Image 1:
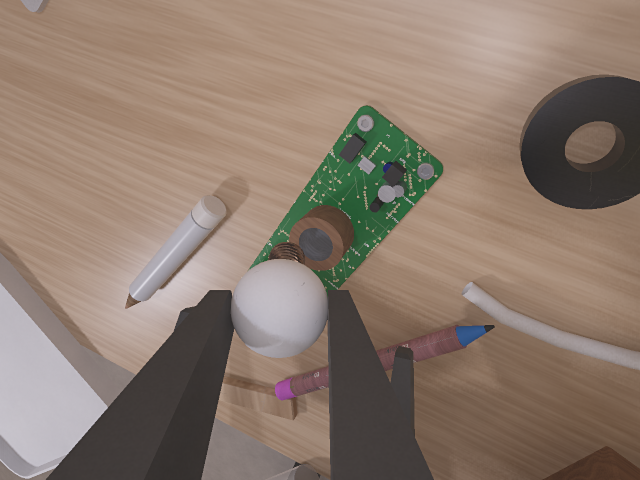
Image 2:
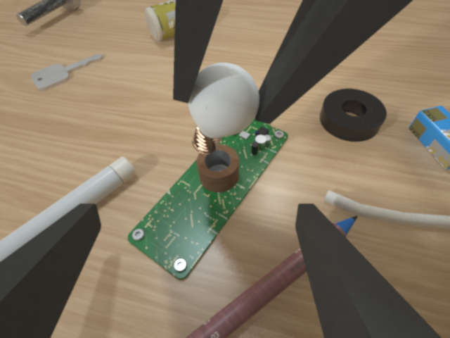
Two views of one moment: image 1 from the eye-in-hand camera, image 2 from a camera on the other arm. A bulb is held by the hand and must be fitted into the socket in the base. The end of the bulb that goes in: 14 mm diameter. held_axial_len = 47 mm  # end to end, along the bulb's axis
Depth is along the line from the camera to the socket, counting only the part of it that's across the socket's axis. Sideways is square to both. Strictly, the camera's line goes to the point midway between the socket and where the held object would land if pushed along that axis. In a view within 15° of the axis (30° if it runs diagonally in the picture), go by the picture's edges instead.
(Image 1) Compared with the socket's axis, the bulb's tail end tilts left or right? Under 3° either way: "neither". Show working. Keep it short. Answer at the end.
Leading end at [287, 256]
30 mm back along its center line: [280, 303]
If it were straight, that would be at [247, 297]
The difference has a component of 28.6 px right
At about 3.11 px/mm, that's 28.6 / 3.11 = 9.2 mm
Its tail end leans asin(9.2 / 30) = 18° that way, so its leading end points left
=> Right
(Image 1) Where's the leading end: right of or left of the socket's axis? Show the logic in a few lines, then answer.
Leading end at [287, 256], socket at [315, 244]
Gap along the axis ≈ 14.2 mm
Pushed straight in, it lands at [301, 241]
Its miss has a component of 12.0 px left
Scale that way ≈ 2.44 px/mm
Offset = 12.0 / 2.44 = 4.9 mm
=> Left
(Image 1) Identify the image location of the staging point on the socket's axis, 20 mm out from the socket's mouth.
[295, 267]
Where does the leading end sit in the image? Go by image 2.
[204, 143]
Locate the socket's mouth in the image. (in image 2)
[217, 160]
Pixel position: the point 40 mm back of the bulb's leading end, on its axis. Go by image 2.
[229, 86]
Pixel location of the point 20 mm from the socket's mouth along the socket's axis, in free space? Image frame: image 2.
[215, 136]
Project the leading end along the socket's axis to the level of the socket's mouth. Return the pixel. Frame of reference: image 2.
[206, 160]
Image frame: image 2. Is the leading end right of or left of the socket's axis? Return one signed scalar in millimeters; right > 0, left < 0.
-6.0
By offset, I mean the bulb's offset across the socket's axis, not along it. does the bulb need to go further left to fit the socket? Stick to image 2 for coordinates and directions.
no
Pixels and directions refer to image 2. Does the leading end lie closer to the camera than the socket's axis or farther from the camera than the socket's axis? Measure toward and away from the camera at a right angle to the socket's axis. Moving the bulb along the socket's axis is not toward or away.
Farther
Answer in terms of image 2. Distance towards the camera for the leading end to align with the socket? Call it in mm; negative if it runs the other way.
+1.1
